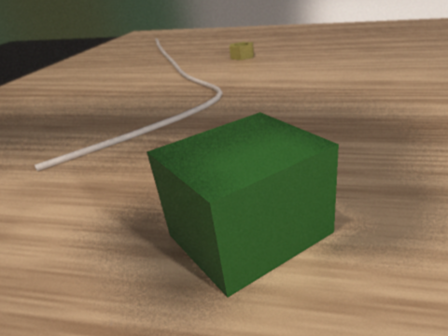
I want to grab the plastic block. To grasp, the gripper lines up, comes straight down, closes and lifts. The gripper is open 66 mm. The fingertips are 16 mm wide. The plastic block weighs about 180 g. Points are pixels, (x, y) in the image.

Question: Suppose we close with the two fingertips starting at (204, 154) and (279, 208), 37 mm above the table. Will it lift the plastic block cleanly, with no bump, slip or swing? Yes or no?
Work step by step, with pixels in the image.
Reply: Way in: clear.
The fingers overlap it by 14 mm from their tips.
Width at the pads: 58 mm
Once gripped, the pads press on it head-on.
Weight: about 180 g
Center of mass: (245, 194), 4 mm horizontally from the middle of where it's gripped
The pads can hold that.
Answer: Yes
